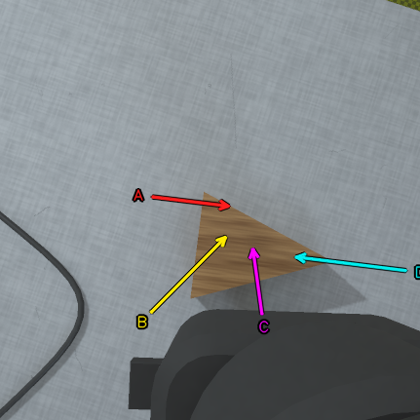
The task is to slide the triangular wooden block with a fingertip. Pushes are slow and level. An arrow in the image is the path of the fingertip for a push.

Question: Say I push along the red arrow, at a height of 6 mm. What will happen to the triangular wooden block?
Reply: It slides, and turns clockwise by about 30° (seen from above).
